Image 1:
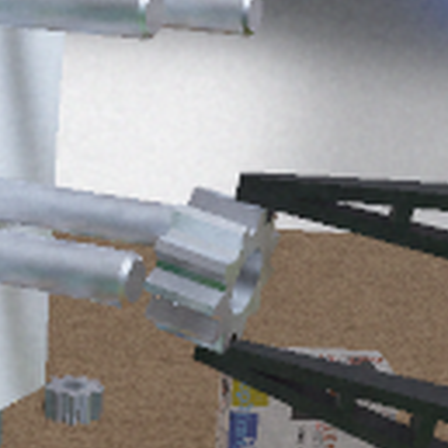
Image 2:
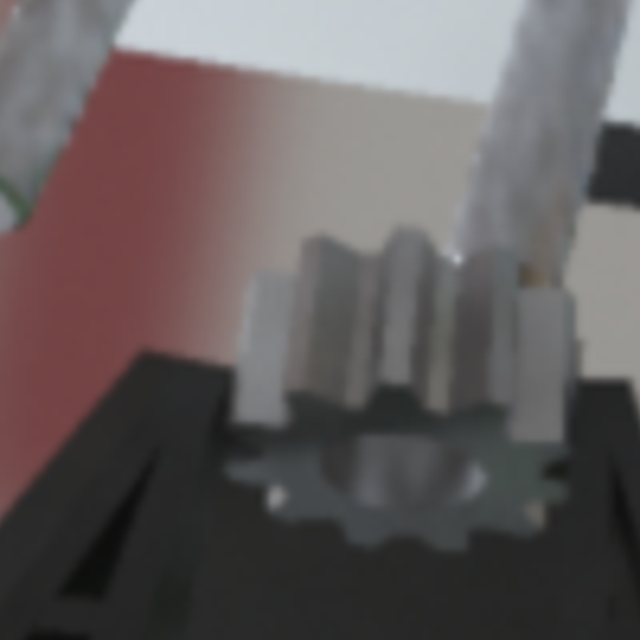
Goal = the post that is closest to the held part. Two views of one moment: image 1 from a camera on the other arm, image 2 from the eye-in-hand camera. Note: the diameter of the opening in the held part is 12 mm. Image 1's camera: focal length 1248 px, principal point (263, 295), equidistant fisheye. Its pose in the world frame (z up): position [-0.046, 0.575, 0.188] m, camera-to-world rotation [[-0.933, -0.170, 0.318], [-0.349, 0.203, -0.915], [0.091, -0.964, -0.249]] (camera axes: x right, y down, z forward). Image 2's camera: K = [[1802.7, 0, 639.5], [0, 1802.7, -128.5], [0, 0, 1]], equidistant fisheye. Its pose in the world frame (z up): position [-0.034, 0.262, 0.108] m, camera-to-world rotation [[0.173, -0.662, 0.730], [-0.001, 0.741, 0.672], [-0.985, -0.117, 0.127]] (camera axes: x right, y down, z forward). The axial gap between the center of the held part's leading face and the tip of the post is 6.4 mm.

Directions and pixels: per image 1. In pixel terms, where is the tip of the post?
(135, 281)

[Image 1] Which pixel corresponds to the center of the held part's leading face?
(180, 256)

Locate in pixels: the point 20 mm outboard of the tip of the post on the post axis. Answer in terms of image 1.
(241, 300)

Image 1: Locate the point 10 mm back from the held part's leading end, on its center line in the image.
(231, 275)

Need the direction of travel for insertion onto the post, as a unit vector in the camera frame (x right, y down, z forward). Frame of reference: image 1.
[-0.93, -0.17, 0.32]

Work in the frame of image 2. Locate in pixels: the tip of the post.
(495, 299)

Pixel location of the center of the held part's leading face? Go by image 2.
(414, 325)

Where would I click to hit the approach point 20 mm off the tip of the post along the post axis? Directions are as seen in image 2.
(436, 514)

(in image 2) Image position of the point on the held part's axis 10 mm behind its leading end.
(404, 437)

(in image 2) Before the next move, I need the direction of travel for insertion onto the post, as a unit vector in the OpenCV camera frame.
[0.17, -0.66, 0.73]

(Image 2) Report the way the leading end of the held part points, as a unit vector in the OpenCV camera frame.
[0.00, -0.68, 0.73]

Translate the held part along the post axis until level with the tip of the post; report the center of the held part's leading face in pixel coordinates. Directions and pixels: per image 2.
(433, 260)

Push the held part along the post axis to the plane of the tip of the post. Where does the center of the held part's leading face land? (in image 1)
(147, 250)

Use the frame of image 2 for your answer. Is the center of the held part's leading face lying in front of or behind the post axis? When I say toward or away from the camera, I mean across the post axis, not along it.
in front

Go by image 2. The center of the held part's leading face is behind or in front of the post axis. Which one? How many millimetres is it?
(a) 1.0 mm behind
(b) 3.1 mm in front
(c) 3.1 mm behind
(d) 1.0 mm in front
b

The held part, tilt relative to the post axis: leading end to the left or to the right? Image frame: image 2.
left

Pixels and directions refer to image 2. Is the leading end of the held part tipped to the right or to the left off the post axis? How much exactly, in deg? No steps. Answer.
10° left

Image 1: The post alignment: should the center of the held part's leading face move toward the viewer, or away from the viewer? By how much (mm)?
2.9 mm toward

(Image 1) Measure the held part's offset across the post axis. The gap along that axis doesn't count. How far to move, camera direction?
2.9 mm toward the camera.
